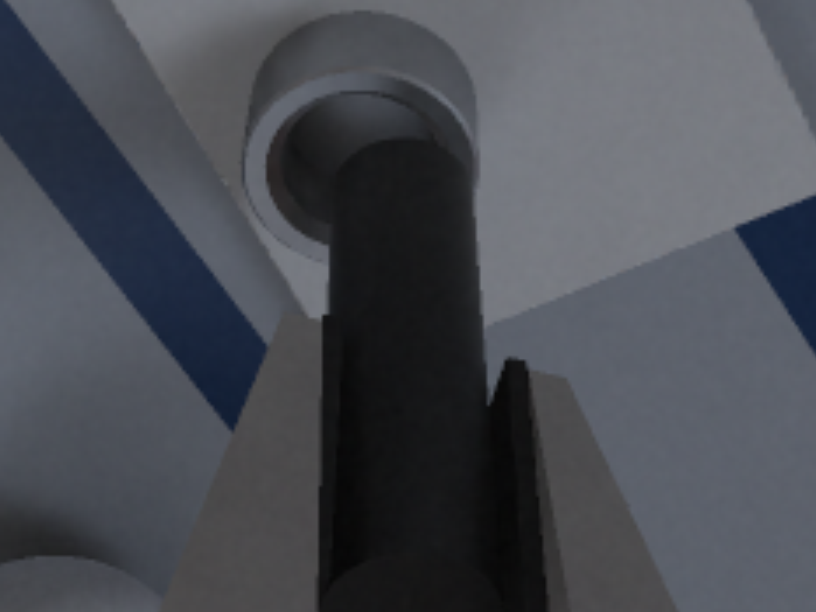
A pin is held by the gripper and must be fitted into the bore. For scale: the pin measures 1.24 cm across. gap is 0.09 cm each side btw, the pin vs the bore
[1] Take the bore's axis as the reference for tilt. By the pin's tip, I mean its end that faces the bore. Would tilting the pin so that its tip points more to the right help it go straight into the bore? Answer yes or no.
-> yes

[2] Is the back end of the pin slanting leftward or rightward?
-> It slants rightward.

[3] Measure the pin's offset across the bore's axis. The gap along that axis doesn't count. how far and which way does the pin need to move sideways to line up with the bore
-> 4 mm left

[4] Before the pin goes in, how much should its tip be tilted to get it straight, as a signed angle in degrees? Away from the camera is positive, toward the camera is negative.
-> +5°

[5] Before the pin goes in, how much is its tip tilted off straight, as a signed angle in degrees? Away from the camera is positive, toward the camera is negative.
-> -5°
